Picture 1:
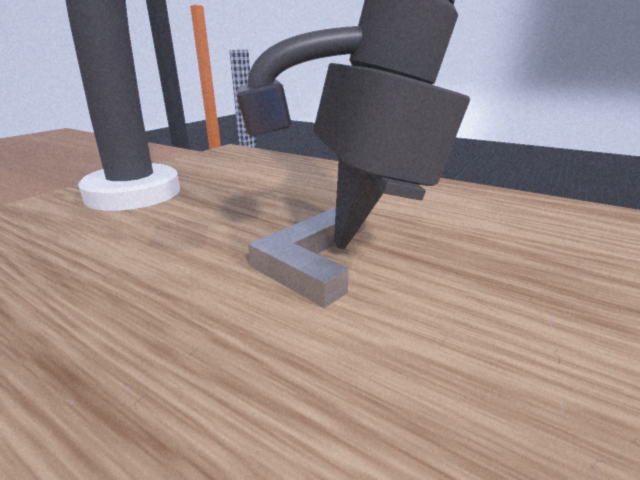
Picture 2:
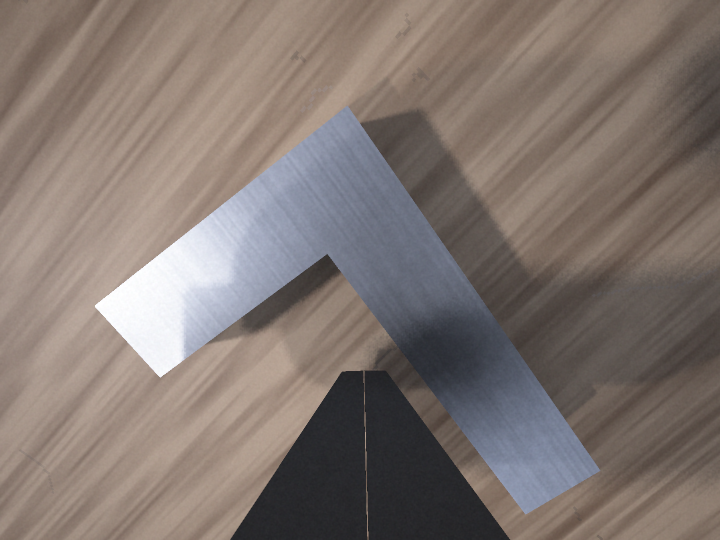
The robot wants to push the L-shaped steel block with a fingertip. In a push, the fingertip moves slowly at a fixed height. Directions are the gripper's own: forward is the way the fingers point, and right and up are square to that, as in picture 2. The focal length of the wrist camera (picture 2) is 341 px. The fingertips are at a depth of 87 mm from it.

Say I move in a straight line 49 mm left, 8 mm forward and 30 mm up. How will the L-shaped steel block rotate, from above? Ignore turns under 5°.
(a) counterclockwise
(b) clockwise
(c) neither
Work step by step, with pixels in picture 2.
The push goes from (364, 377) to (156, 262).
In picture 2, it goes mostly left.
The center of mass is at (371, 305).
The push's line passes below the center of mass.
Pushing left, below the center of mass, turns it clockwise.
Answer: b
